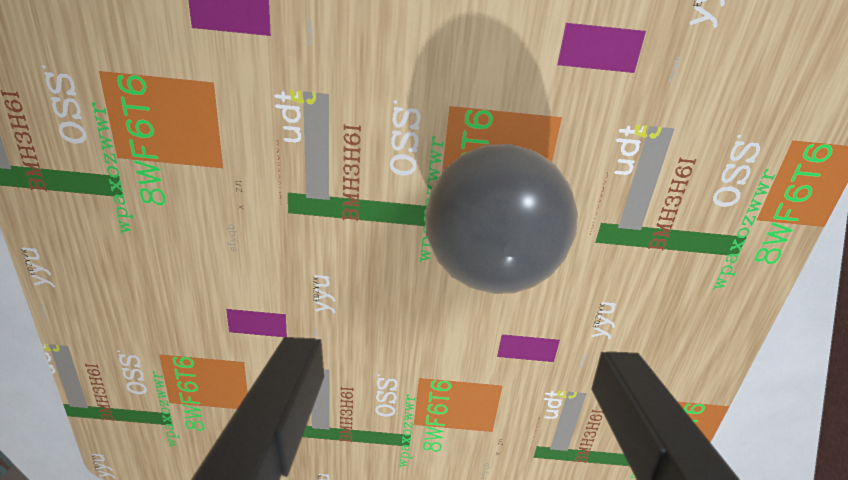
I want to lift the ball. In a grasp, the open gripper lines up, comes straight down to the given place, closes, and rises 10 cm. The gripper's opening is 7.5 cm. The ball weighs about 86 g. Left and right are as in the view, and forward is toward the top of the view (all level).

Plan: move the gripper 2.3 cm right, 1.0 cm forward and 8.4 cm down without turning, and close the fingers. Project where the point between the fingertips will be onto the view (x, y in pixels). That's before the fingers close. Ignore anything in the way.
[499, 224]

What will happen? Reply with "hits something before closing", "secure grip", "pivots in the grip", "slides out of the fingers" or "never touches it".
secure grip

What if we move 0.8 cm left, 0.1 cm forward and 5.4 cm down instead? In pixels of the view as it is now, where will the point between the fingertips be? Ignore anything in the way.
[432, 270]

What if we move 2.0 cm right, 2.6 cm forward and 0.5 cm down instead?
[537, 271]

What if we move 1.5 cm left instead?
[404, 363]

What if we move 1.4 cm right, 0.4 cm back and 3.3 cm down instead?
[492, 309]
